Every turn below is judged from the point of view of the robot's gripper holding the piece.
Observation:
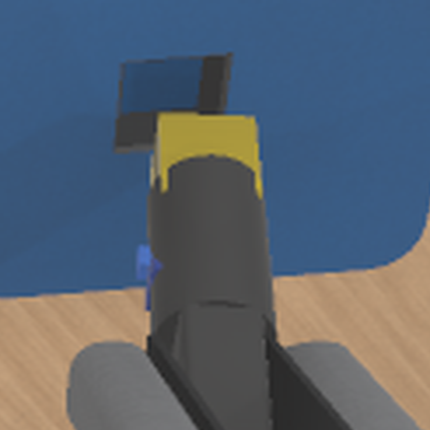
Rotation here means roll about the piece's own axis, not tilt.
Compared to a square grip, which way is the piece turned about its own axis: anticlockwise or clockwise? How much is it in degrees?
anticlockwise, 8°
